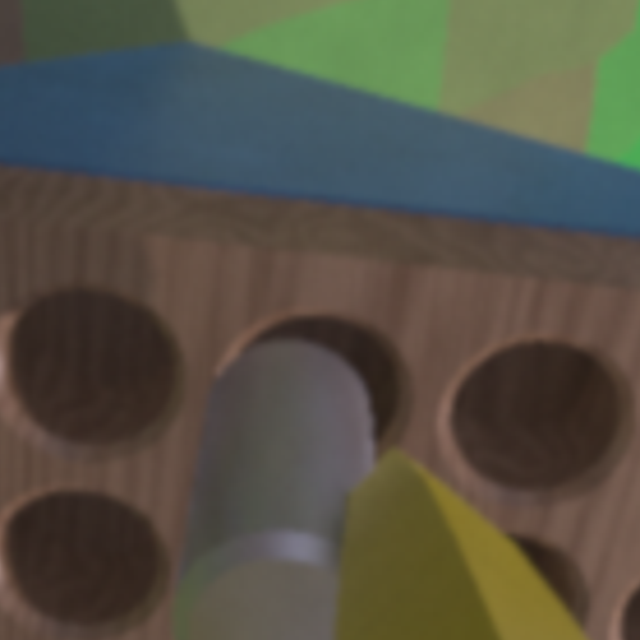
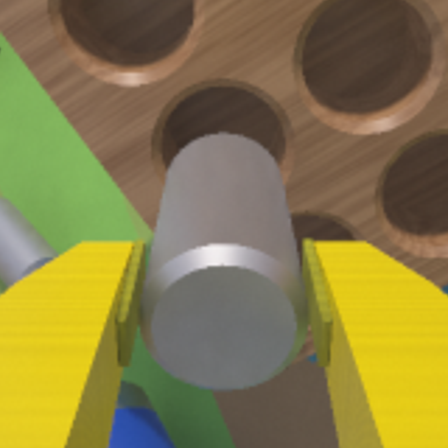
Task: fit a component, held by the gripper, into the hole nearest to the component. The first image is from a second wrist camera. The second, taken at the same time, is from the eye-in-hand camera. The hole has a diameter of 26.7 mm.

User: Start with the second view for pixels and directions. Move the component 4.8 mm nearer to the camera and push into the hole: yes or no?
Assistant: Yes. It's already straight, so go ahead.
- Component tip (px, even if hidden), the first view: (287, 408)
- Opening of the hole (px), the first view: (313, 399)
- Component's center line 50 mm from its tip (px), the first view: (279, 626)
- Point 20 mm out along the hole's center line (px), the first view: (313, 467)
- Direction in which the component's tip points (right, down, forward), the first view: [0.00, -0.40, 0.92]
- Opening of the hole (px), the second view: (223, 150)
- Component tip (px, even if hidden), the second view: (223, 185)
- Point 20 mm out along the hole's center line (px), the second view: (223, 186)
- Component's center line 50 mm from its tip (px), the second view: (223, 323)
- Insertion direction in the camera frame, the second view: [0.00, -0.39, 0.92]
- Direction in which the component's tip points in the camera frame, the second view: [0.00, -0.39, 0.92]
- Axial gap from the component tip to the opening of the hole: 8.3 mm
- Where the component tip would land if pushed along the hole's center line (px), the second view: (223, 171)
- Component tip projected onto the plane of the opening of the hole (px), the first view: (288, 382)
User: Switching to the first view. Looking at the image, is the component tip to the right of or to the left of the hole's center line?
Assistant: Left
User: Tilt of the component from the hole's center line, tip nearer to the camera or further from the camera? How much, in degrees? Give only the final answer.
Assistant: 0 degrees
